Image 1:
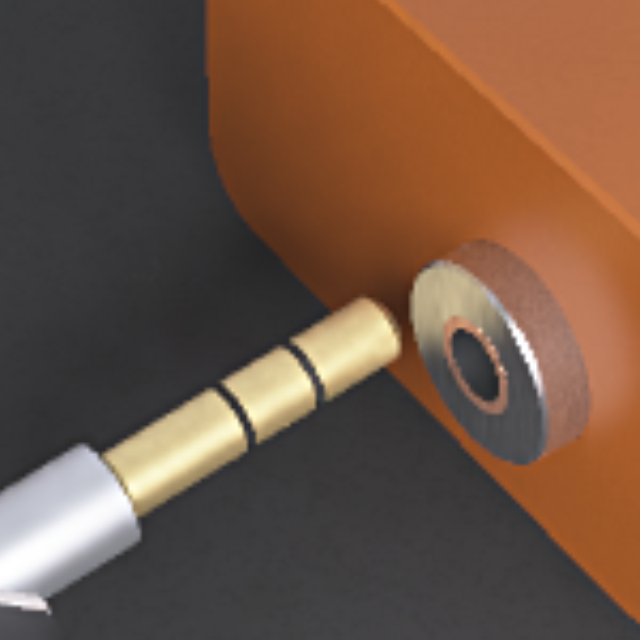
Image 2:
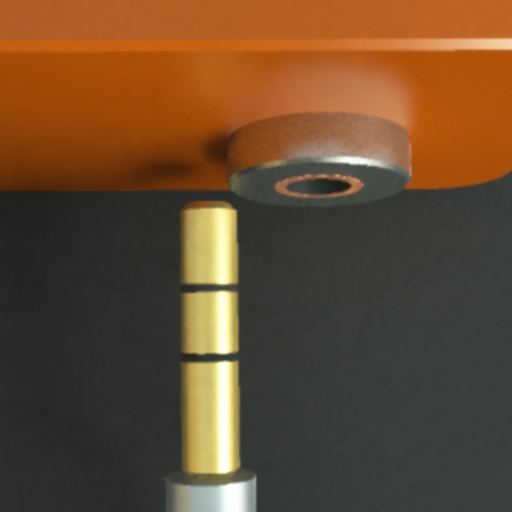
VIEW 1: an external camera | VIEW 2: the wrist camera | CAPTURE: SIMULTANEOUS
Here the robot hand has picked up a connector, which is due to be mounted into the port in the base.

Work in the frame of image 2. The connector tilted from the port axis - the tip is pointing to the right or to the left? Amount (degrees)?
0°
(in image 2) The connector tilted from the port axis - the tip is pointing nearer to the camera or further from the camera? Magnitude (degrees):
6° nearer
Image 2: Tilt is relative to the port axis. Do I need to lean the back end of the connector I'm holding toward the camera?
Yes.
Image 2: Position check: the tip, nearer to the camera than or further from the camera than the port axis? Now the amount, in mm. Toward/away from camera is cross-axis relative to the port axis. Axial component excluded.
5 mm further
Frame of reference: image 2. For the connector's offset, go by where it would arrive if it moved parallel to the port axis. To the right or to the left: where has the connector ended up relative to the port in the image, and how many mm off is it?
To the left, 12 mm
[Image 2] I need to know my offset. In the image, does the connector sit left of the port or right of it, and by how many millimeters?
Left of it, 12 mm
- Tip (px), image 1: [386, 322]
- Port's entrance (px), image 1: [475, 365]
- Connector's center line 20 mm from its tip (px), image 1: [203, 435]
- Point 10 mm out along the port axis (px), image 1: [381, 414]
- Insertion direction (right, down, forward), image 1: [0.81, -0.42, 0.41]
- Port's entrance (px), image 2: [318, 186]
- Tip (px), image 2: [208, 203]
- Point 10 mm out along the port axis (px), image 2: [320, 279]
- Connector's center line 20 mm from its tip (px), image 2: [209, 383]
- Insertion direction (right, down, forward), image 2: [-0.01, -0.98, 0.18]
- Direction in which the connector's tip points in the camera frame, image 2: [-0.01, -1.00, 0.07]
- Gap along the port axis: 1 mm
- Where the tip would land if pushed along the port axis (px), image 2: [208, 197]
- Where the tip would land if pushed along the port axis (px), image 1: [391, 319]
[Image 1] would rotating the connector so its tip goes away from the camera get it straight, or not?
yes
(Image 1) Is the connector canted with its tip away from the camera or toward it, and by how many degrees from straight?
Tip toward the camera, 5°
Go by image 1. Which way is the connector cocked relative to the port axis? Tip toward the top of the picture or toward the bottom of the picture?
Up
